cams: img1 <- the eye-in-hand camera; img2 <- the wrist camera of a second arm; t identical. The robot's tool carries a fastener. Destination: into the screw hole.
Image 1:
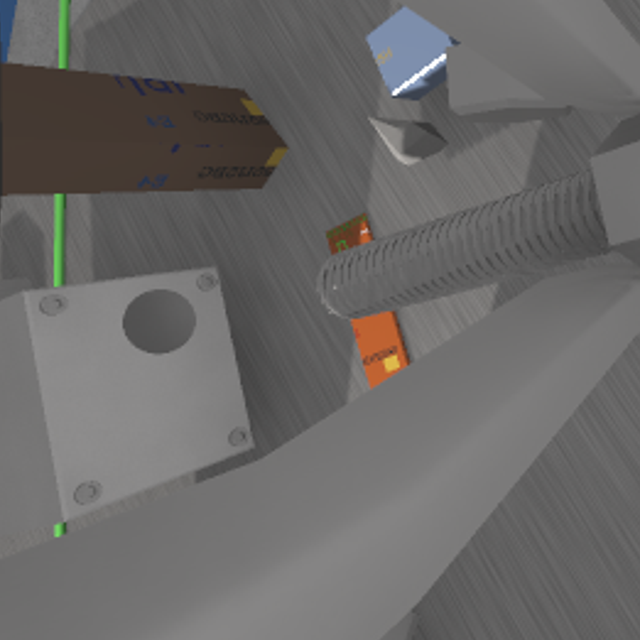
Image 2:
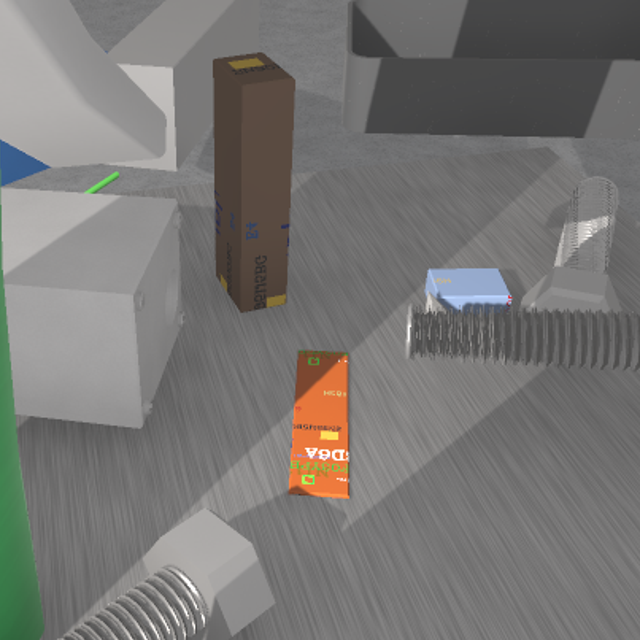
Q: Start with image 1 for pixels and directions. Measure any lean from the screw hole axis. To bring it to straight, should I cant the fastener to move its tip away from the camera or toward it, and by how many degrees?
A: Tip toward the camera, 5°
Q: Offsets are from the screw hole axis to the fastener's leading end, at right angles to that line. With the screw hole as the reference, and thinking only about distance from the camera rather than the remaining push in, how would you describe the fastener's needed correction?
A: Further from the camera
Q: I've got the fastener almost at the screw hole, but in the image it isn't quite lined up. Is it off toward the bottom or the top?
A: bottom
